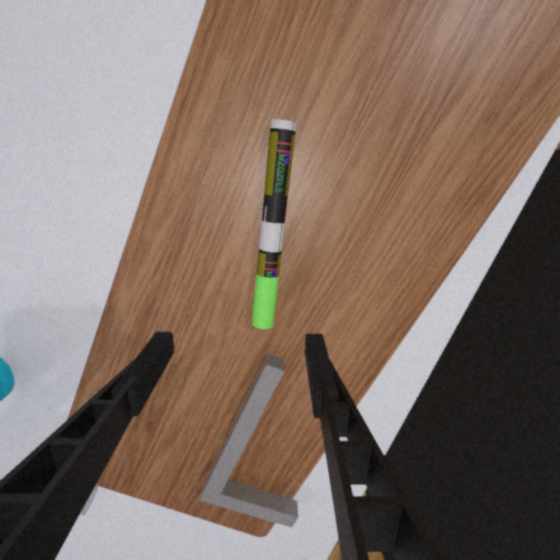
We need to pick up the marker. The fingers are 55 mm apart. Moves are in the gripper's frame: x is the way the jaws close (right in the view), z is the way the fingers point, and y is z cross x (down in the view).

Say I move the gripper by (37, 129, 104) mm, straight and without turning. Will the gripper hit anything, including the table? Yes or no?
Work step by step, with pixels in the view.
Path of the gripper's tip: (239, 343) to (300, 411)
Height above the table: 109 mm to 4 mm
After 151 mm, a finger hits the L-shaped piece at (261, 402).
Answer: Yes
